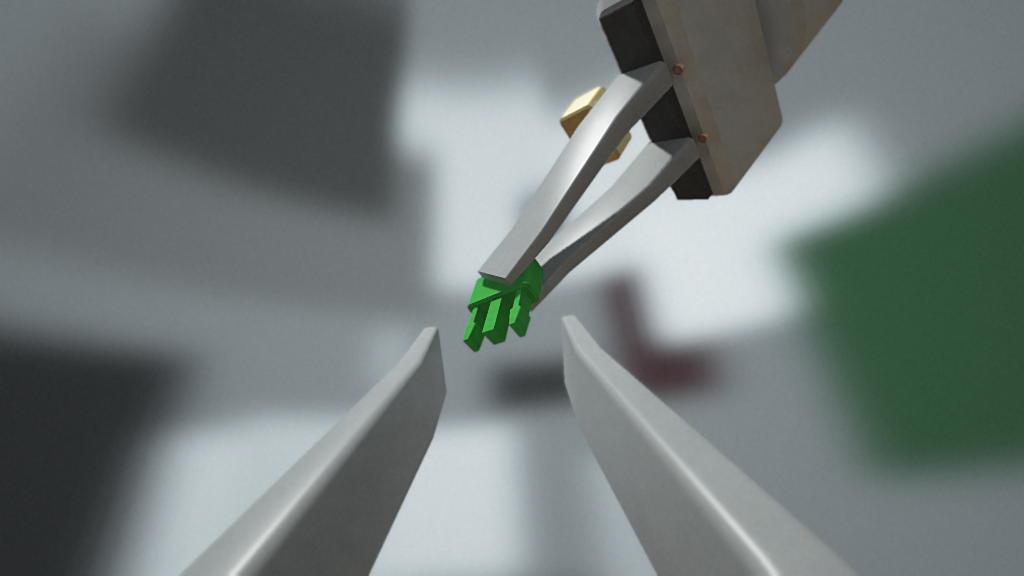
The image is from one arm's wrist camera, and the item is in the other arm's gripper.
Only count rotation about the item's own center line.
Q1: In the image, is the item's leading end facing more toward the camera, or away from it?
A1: toward
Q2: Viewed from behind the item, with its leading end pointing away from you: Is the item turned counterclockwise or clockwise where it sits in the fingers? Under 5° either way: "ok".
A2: ok
